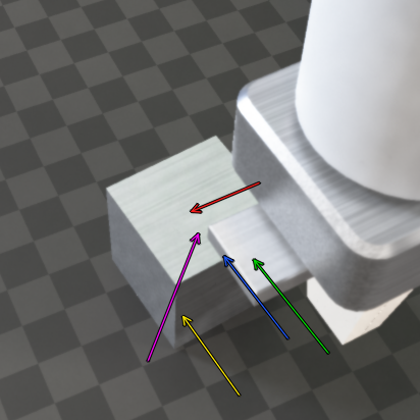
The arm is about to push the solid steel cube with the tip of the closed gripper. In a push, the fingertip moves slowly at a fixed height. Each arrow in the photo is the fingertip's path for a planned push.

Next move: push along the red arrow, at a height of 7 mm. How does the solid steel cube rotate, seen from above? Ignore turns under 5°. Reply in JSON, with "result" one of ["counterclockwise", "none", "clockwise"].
{"result": "counterclockwise"}
